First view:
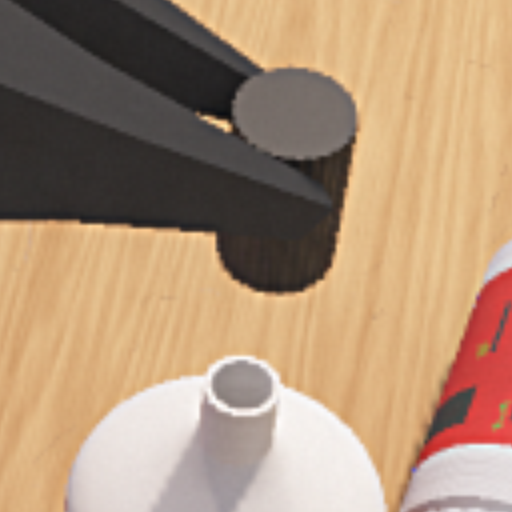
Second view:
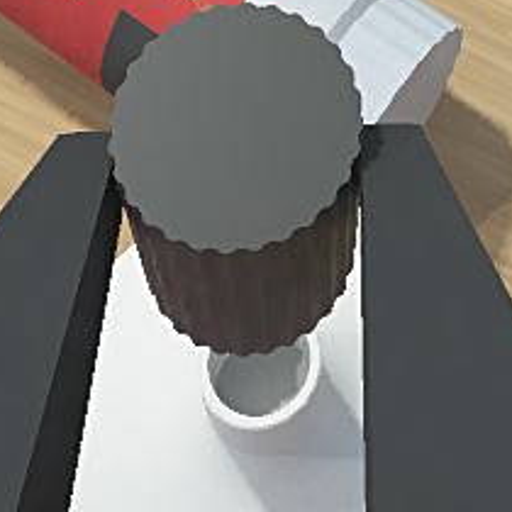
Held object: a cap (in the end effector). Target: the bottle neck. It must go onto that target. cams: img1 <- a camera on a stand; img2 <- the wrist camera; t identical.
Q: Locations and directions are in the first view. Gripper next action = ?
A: Shift the cap 0.2 cm left. Then guide it straight on.
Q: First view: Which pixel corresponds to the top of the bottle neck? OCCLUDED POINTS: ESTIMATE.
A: (242, 385)
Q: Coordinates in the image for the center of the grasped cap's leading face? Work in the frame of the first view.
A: (275, 249)
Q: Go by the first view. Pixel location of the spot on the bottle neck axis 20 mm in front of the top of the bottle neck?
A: (252, 310)
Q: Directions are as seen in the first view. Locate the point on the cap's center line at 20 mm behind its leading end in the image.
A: (287, 164)
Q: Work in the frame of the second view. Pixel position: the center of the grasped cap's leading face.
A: (251, 242)
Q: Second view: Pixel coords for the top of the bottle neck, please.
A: (259, 360)
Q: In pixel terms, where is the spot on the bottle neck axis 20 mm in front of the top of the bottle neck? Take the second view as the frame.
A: (251, 311)
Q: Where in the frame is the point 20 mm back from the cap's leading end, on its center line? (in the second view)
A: (242, 170)
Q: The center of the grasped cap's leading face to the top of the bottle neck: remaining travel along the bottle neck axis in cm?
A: 3.5 cm
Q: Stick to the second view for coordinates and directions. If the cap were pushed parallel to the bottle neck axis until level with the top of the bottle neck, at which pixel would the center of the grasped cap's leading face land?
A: (265, 338)
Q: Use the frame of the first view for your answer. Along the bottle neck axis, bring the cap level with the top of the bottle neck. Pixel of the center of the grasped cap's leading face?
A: (255, 385)
